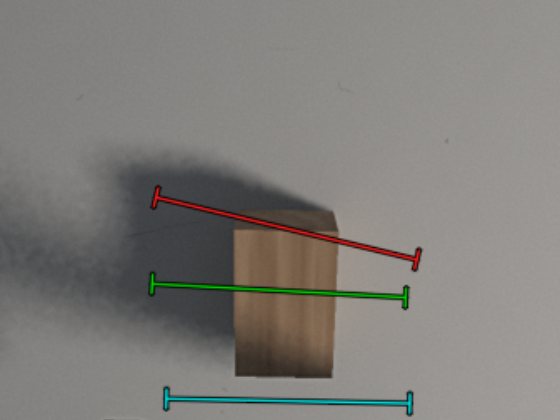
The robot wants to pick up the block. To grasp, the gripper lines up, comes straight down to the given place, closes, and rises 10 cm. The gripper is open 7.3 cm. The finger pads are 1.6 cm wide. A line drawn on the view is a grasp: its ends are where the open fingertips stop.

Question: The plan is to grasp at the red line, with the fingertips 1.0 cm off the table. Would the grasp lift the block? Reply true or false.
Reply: true
